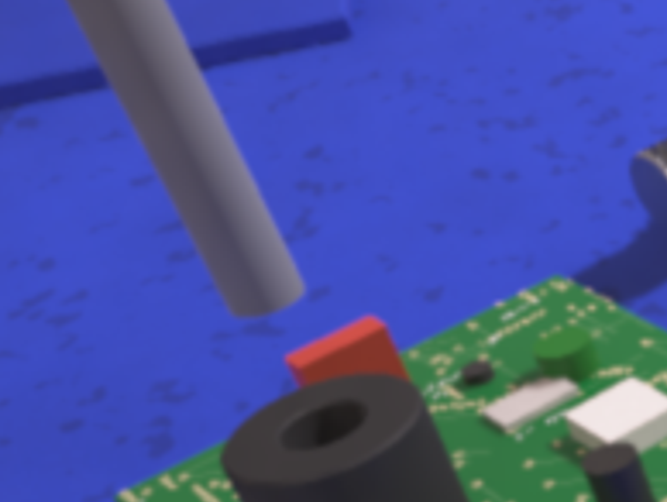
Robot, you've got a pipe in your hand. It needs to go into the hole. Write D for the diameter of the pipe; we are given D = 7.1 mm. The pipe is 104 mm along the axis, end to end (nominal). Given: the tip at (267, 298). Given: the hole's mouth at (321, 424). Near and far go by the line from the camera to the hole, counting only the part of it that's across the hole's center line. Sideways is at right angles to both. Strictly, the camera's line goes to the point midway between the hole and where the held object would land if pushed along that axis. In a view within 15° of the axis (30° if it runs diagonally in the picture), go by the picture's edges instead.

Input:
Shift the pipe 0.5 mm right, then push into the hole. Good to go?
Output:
No. That move goes the wrong way. Shift the pipe 0.5 mm left. Then guide it straight in.
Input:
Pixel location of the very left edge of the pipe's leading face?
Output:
(229, 312)
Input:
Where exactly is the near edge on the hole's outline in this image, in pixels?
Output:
(330, 442)
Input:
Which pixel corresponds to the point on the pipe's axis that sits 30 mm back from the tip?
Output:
(120, 9)
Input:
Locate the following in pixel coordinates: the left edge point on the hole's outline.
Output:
(278, 441)
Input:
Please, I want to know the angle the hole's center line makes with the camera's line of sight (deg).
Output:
62.7 degrees
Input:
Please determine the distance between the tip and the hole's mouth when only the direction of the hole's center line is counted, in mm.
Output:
14.7 mm
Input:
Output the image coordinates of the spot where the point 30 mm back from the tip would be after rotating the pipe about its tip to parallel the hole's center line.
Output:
(126, 6)
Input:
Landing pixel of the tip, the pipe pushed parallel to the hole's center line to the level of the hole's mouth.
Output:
(326, 421)
